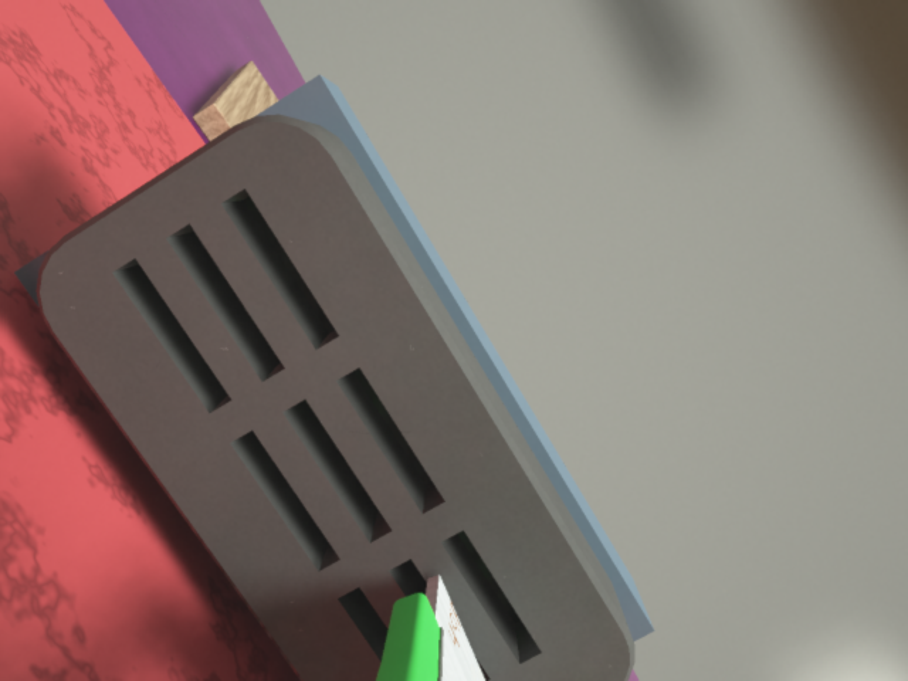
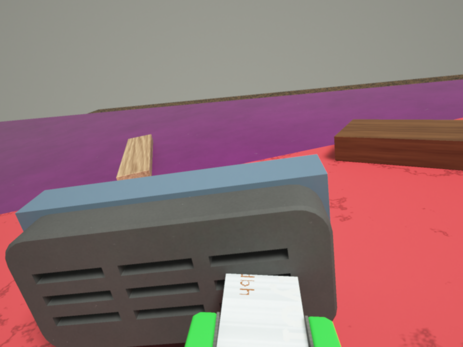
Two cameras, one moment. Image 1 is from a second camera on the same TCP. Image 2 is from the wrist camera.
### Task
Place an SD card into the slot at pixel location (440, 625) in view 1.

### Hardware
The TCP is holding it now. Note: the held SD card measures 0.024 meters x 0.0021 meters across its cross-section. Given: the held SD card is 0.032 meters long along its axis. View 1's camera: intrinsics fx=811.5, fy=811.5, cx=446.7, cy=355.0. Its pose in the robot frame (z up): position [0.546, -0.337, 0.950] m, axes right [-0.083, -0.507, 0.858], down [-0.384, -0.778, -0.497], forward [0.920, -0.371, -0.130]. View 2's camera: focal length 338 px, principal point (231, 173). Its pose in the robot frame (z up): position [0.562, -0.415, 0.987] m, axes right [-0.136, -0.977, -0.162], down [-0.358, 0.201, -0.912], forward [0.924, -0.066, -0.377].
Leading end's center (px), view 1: (460, 637)
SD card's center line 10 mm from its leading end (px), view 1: (458, 672)
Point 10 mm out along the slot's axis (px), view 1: (438, 661)
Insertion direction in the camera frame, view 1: [0.02, -0.23, 0.97]
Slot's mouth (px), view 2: (252, 281)
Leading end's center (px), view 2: (261, 277)
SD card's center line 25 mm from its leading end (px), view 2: (262, 340)
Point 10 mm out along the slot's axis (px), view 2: (252, 303)
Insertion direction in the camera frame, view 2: [0.05, -0.39, 0.92]
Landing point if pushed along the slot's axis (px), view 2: (261, 276)
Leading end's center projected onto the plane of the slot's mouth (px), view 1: (460, 635)

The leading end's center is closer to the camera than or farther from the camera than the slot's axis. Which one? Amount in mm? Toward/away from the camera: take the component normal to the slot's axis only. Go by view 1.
Farther, 1.8 mm

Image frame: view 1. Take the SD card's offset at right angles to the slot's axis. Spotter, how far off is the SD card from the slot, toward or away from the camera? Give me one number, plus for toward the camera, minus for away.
-1.8 mm

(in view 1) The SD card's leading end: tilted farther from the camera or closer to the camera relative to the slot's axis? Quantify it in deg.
Farther, 0.5°

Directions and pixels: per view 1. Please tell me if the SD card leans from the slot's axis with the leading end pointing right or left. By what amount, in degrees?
Right, 1.4°

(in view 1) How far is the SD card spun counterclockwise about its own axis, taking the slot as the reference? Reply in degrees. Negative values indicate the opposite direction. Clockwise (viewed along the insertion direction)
-9.2

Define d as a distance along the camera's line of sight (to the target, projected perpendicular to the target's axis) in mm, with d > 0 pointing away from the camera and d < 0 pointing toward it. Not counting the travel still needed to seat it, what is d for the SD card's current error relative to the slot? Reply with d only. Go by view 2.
-2.3
